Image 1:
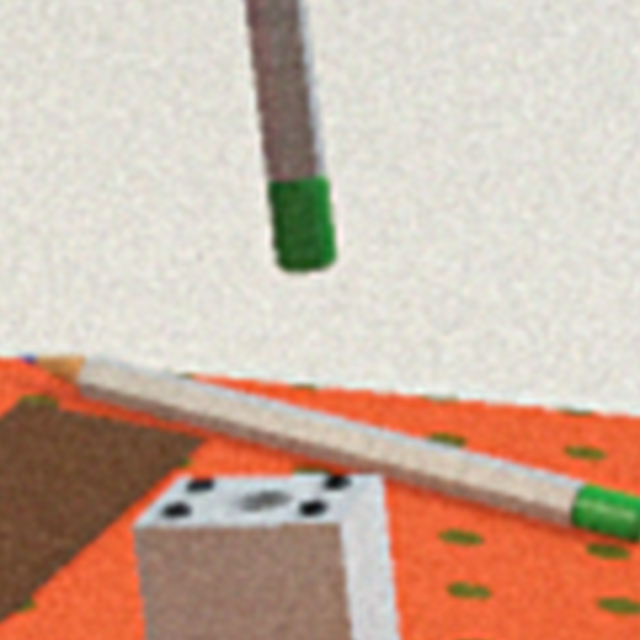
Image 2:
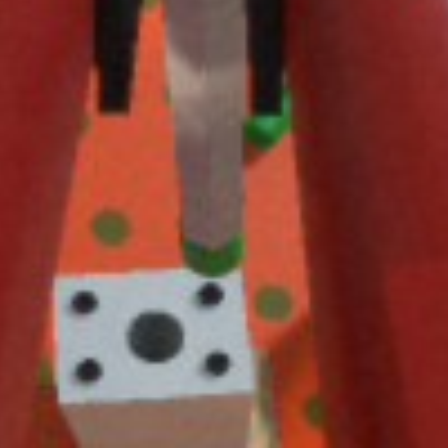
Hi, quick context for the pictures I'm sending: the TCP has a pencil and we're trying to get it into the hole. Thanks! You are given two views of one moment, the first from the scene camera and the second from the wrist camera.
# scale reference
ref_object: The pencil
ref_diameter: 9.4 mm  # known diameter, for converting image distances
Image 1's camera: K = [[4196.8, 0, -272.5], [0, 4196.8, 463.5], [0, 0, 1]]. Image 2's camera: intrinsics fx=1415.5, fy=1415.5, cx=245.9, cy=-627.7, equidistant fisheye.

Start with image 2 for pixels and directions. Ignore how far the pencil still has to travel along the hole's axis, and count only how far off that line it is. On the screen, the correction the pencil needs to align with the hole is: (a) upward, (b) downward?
(b) downward
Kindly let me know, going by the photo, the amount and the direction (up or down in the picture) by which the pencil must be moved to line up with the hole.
Down, 5.3 mm
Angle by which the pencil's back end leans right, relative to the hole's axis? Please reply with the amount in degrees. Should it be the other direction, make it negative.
-1
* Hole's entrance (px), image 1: (260, 501)
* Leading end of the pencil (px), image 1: (307, 267)
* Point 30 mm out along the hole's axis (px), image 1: (238, 309)
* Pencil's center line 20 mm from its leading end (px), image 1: (291, 136)
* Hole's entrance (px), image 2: (155, 336)
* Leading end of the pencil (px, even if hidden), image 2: (212, 251)
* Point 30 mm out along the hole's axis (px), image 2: (148, 290)
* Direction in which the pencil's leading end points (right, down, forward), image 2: [-0.01, 0.81, 0.59]
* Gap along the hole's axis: 34.8 mm
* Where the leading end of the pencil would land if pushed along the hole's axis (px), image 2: (212, 309)
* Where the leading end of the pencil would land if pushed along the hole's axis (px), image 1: (332, 491)
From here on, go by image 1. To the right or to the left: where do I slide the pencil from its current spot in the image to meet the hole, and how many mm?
To the left, 10.8 mm
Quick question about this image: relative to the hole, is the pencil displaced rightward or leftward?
It's displaced rightward.
